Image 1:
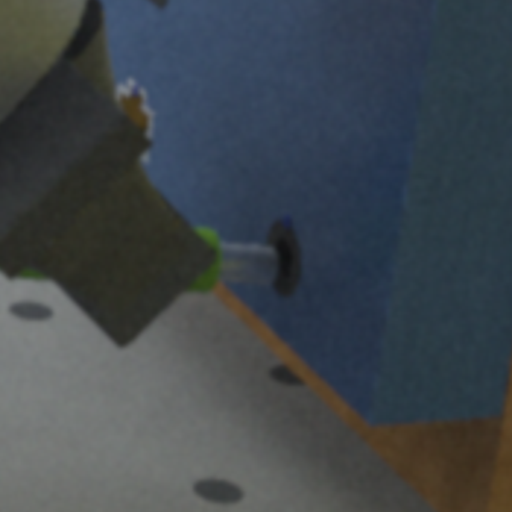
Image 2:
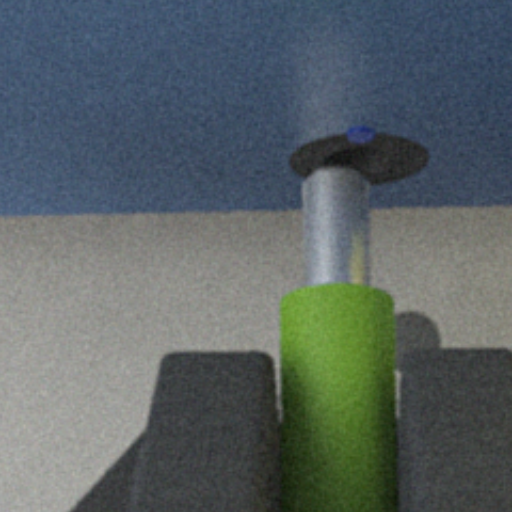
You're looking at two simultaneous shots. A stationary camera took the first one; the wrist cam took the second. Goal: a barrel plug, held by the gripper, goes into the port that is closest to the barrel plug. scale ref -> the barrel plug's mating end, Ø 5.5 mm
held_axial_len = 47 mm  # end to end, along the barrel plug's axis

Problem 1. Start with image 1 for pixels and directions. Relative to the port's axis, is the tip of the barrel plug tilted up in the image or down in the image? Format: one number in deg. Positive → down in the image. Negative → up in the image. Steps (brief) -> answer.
Tip at (273, 266)
10 mm back along its center line: (212, 261)
If it were straight, that would be at (210, 270)
The difference has a component of 8.6 px up in the image
At about 6.97 px/mm, that's 8.6 / 6.97 = 1.2 mm
Its tail end leans asin(1.2 / 10) = 7° that way, so its tip points down in the image
Final answer: 7
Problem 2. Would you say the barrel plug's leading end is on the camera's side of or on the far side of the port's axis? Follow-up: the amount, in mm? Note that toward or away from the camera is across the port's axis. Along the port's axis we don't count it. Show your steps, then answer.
Image 1: tip at (273, 266), port at (283, 258)
Image 2: tip at (336, 176), port at (358, 161)
Let g be the gap along the axis, d the offset away from image 1's camera, and s the offset downward in image 1
s ≈ 1.1 mm
In image 1 it looks 1.5 mm out along the axis: 0.89 g + 0.46 d = 1.5
In image 2 it looks -1.9 mm across the axis (right is positive): -0.92 d + 0.4 s = -1.9
Solving: g = 0.4 mm, d = 2.5 mm
Final answer: Far side, 2.5 mm
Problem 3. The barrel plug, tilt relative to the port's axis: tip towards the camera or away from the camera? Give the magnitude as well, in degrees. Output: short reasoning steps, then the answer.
Tip at (273, 266)
10 mm back along its center line: (212, 261)
If it were straight, that would be at (210, 270)
The difference has a component of 1.5 px towards the camera
At about 3.03 px/mm, that's 1.5 / 3.03 = 0.5 mm
Its tail end leans asin(0.5 / 10) = 3° that way, so its tip points away from the camera
Final answer: Away, 3°
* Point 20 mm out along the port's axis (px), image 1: (157, 265)
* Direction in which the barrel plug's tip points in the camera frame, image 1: [0.94, 0.10, 0.32]
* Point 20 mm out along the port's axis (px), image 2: (363, 409)
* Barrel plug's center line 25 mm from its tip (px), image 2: (339, 473)
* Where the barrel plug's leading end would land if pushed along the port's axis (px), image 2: (335, 171)
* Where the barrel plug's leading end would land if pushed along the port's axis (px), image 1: (275, 266)
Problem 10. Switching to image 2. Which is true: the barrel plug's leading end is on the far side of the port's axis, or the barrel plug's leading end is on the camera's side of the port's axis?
Far side
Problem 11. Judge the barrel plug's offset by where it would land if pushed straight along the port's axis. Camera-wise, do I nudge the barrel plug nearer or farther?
nearer
